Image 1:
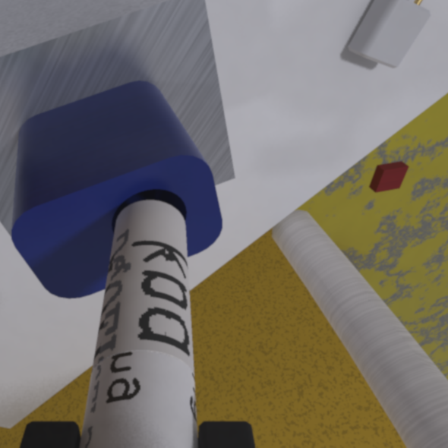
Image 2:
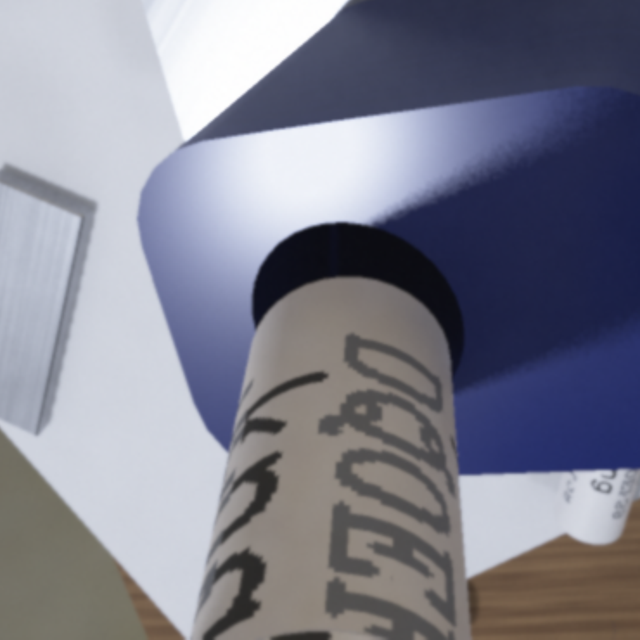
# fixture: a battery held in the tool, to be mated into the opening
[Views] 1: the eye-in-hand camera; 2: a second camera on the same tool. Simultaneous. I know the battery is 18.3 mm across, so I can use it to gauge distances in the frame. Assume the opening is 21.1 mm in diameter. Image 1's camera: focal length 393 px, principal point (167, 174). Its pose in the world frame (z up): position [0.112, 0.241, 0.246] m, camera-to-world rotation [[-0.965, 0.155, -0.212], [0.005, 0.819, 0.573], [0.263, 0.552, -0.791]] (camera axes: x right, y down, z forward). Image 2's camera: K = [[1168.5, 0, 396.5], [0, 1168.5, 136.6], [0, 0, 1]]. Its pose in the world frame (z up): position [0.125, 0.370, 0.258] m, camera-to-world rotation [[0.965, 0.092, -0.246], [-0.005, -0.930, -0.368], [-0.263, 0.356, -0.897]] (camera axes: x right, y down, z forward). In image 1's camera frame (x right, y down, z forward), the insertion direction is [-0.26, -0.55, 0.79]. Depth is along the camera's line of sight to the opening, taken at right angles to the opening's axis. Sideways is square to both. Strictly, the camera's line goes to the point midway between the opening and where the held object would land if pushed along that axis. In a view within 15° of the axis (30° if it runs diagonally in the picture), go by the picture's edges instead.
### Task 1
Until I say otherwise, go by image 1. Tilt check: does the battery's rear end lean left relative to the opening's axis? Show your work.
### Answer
Tip at (150, 226)
30 mm back along its center line: (145, 327)
If it were straight, that would be at (184, 324)
The difference has a component of 38.0 px left
At about 5.01 px/mm, that's 38.0 / 5.01 = 7.6 mm
Its rear end leans asin(7.6 / 30) = 15° that way, so its tip points right
Answer: yes
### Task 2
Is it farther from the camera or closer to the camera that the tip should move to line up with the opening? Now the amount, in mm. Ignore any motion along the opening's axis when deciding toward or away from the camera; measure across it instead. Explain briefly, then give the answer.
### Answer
Image 1: tip at (150, 226), opening at (150, 220)
Image 2: tip at (350, 362), opening at (355, 322)
Let g be the gap along the axis, d the offset away from image 1's camera, and s the offset to the right in image 1
s ≈ -0.4 mm
In image 1 it looks 1.6 mm out along the axis: 0.68 g + 0.73 d = 1.6
In image 2 it looks 3.3 mm out along the axis: 0.57 g - 0.63 d + 0.53 s = 3.3
Solving: g = 4.2 mm, d = -1.7 mm
Answer: farther, 1.7 mm
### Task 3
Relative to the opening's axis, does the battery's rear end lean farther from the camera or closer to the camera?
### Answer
closer
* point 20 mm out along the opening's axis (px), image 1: (169, 275)
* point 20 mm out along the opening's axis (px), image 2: (281, 448)
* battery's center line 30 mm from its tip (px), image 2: (333, 610)
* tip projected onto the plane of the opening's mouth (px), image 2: (363, 338)
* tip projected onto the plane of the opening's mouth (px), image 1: (147, 216)
